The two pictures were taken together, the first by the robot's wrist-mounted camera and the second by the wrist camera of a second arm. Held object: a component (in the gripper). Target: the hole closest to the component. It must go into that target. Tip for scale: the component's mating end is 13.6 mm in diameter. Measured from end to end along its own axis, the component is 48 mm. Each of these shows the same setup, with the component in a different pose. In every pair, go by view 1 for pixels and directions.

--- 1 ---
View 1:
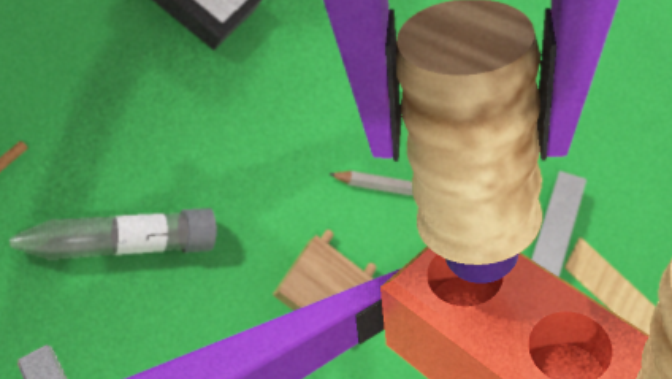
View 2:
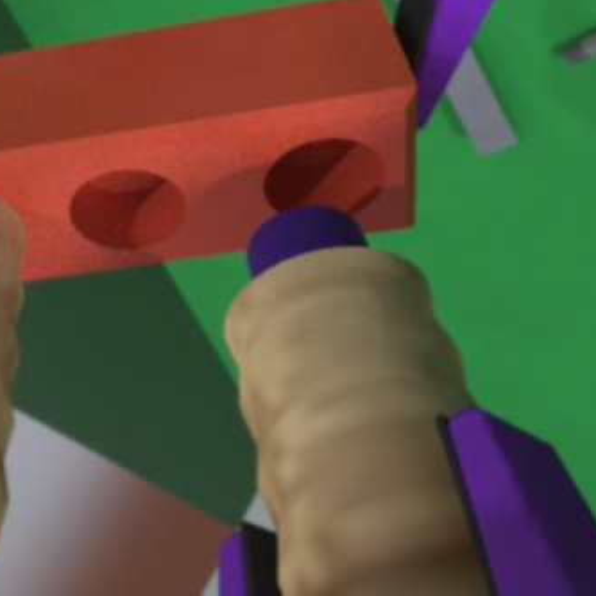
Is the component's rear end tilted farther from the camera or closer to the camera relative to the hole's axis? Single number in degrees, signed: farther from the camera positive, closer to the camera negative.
2
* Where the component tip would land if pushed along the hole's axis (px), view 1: (481, 286)

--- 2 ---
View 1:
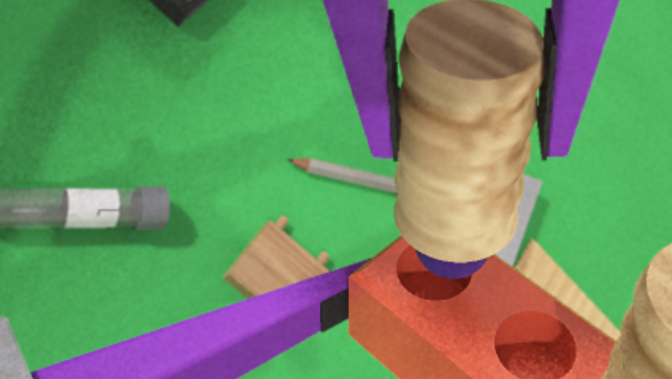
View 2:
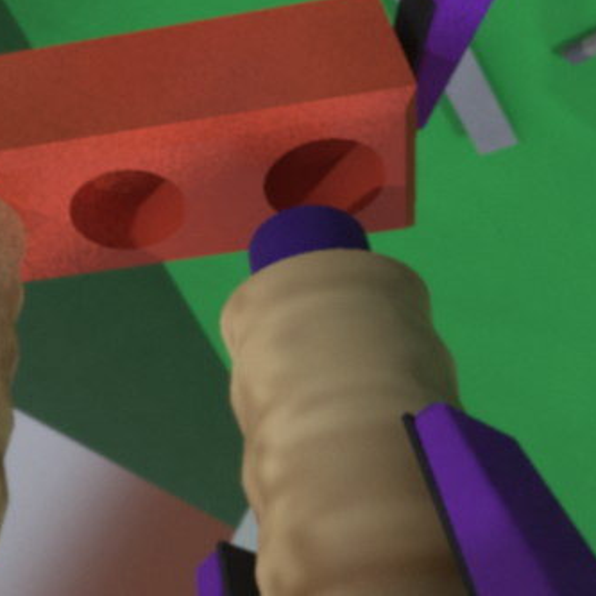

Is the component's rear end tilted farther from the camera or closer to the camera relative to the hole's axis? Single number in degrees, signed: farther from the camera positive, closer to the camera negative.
0
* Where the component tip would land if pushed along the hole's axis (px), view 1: (448, 281)

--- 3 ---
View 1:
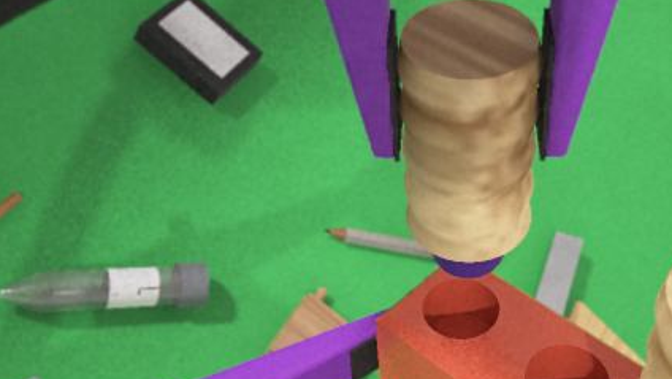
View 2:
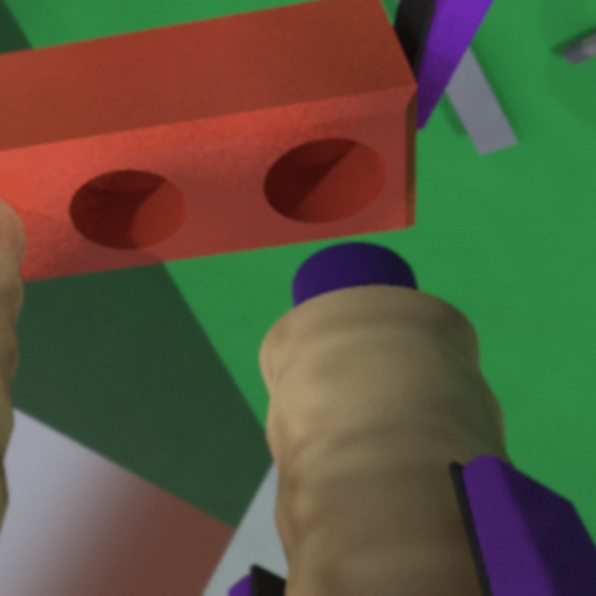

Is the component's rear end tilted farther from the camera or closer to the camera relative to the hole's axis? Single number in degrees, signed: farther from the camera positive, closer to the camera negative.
-6
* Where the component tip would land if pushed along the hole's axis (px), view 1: (467, 300)

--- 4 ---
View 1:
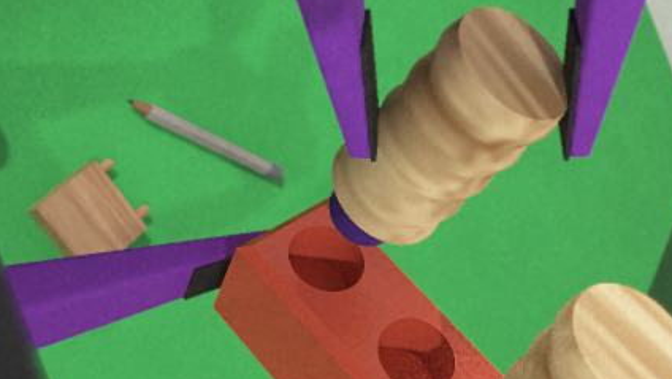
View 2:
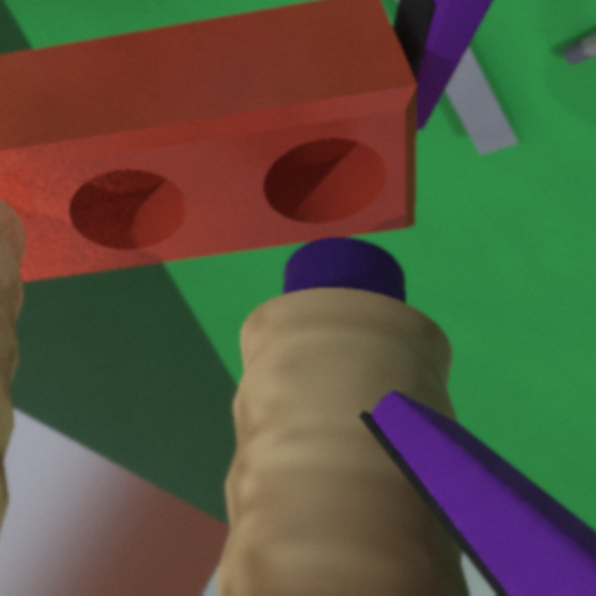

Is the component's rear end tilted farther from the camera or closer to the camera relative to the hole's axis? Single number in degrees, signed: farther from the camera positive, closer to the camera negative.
-5
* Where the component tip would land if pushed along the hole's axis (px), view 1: (342, 248)

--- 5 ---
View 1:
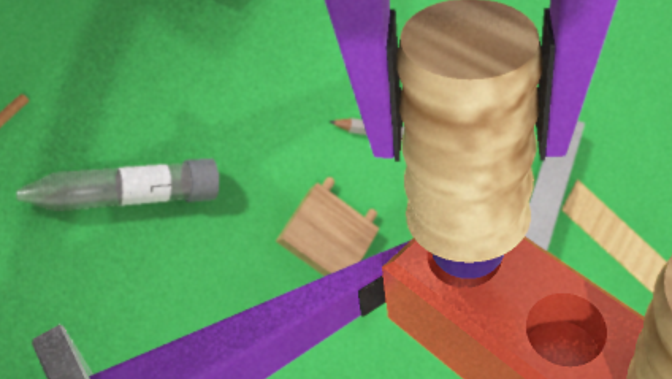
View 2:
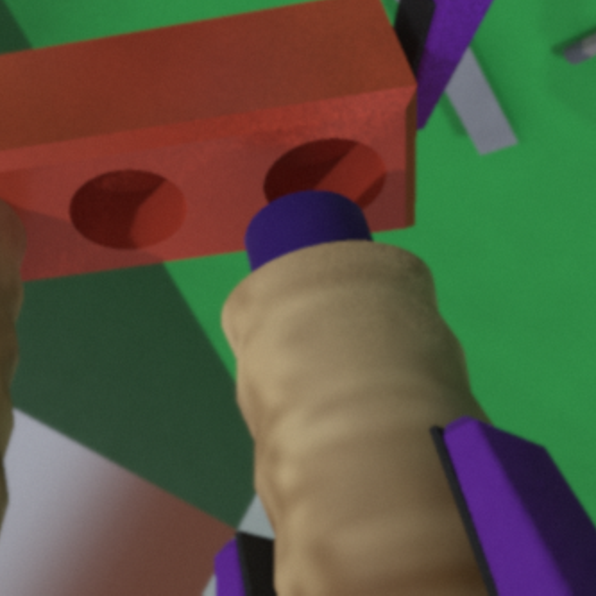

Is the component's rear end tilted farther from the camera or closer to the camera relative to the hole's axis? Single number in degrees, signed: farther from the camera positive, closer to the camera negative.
5
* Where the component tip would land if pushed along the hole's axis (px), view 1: (467, 279)

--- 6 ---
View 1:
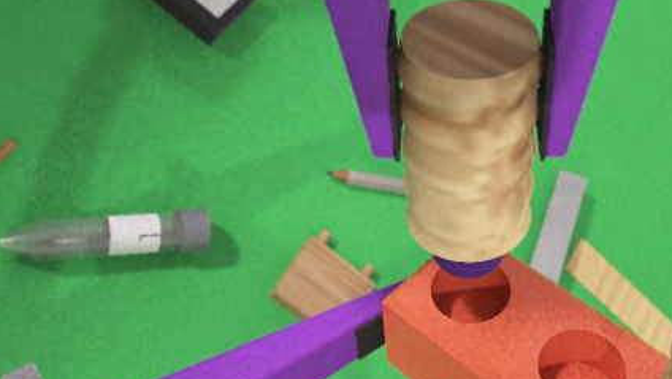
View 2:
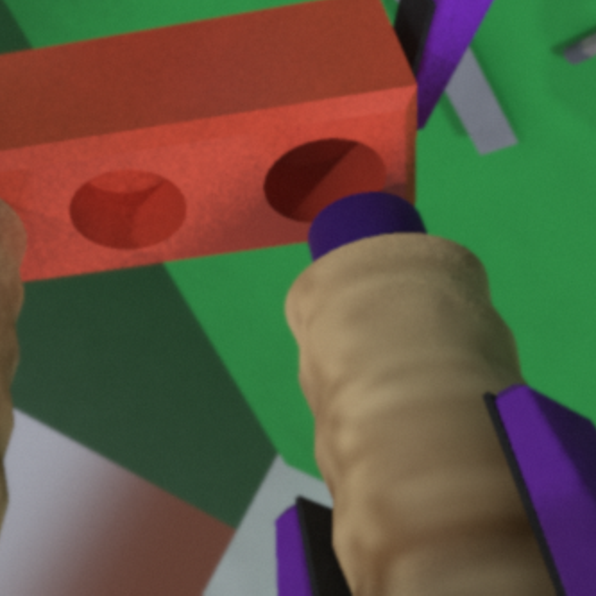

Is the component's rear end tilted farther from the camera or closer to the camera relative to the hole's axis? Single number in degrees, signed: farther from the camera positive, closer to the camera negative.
0
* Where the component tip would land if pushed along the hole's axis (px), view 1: (467, 268)
